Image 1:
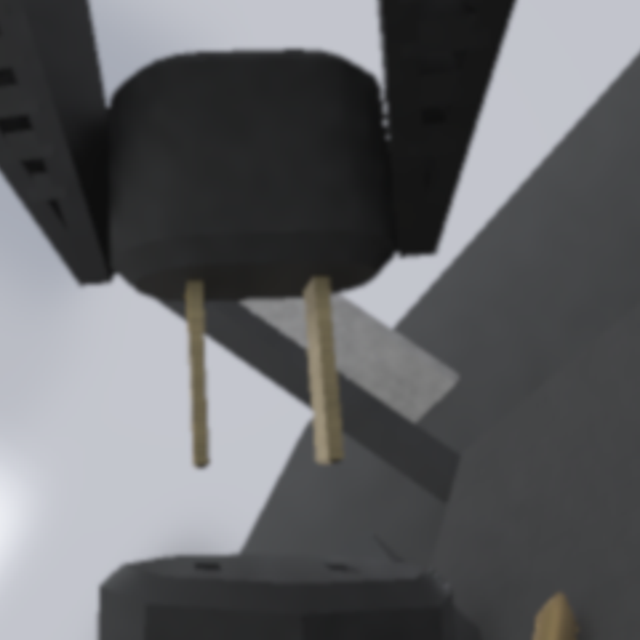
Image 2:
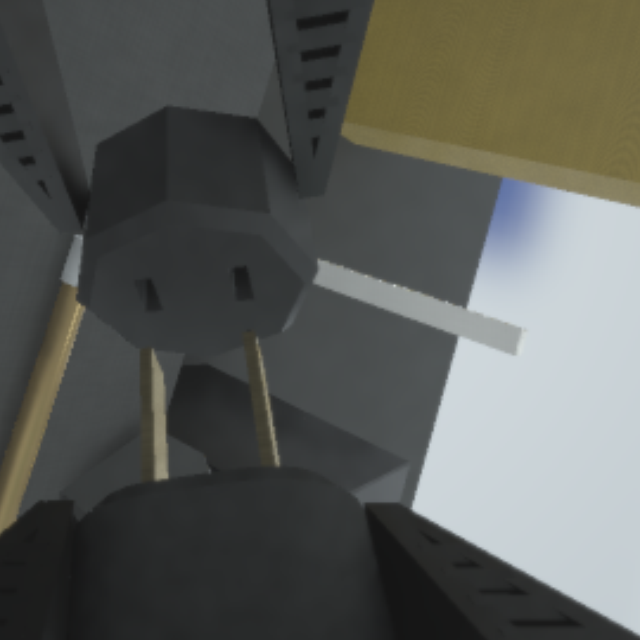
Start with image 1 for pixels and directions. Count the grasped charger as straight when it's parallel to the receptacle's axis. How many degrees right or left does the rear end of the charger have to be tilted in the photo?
3° right.

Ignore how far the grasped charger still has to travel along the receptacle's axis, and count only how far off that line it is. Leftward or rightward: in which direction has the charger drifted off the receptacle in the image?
Leftward

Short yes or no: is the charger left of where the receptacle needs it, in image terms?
Yes

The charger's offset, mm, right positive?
-1 mm
